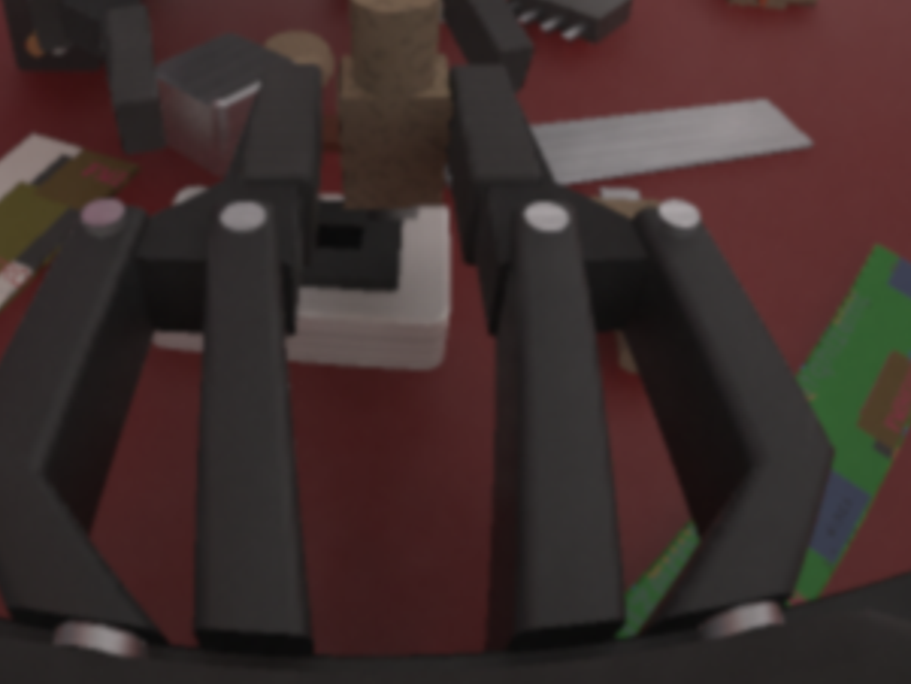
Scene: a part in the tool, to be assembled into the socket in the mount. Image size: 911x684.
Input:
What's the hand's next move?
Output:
Swing the part's upper end 14 degrees away from the viewer, pivoting on its tip. Turn it 5 degrees clockwise, as seen from its upper end. Shift the part 9.5 mm to the left and 2.1 mm away from the viewer. Then slide it straight in.
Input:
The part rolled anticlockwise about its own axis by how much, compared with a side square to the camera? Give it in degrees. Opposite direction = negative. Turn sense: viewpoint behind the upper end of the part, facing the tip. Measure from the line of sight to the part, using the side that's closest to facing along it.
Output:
+2
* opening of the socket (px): [335, 236]
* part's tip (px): [392, 207]
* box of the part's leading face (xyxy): [368, 194, 416, 220]
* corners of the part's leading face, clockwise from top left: [368, 195], [415, 194], [416, 219], [368, 220]
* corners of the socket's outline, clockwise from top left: [312, 222], [363, 225], [360, 249], [307, 246]
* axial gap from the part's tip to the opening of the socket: 8.3 mm
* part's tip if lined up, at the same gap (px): [335, 198]
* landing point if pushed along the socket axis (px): [390, 244]
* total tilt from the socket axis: 14 degrees
